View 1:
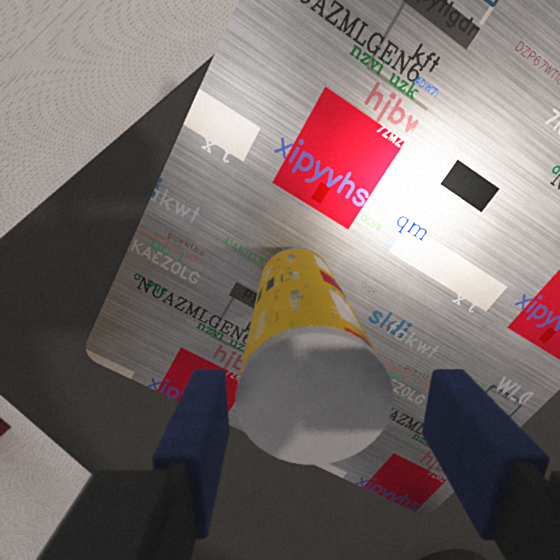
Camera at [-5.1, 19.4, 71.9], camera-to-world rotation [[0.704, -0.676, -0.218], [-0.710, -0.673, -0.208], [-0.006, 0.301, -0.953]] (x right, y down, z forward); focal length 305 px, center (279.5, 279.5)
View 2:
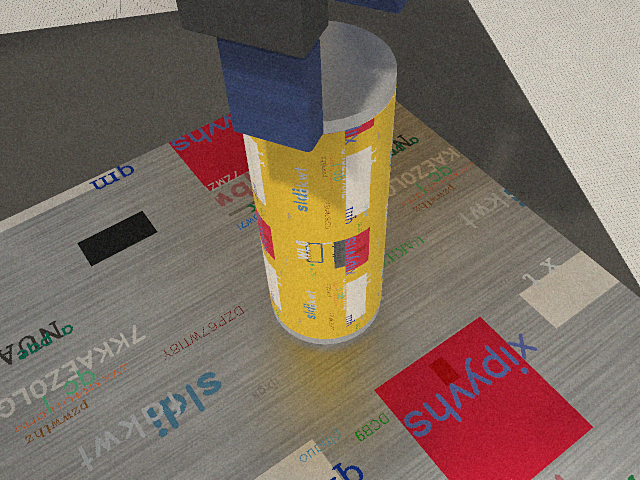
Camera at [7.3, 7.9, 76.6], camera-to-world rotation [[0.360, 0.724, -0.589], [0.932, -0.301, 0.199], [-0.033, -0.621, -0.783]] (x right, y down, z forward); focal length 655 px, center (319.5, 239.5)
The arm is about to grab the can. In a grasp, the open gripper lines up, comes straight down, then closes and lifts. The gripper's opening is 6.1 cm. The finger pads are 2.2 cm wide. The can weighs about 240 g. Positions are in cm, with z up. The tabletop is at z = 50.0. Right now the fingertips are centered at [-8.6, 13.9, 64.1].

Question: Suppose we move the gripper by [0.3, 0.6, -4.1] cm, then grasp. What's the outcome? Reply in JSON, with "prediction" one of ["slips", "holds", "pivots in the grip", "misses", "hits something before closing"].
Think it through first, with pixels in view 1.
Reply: Open fingertips: [237, 324] and [379, 324]
Their height above the table: 10.0 cm
Way in: clear.
The fingers overlap it by 3.4 cm from their tips.
Width at the pads: 5.2 cm
Once gripped, the pads press on it about 5° from head-on.
Weight: about 240 g
Center of mass: [301, 319], 1.4 cm horizontally from the middle of where it's gripped
The pads can hold that.
Answer: {"prediction": "holds"}

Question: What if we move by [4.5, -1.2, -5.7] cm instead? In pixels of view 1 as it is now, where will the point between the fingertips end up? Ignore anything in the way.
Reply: [397, 276]

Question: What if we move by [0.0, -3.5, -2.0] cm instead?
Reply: [379, 419]
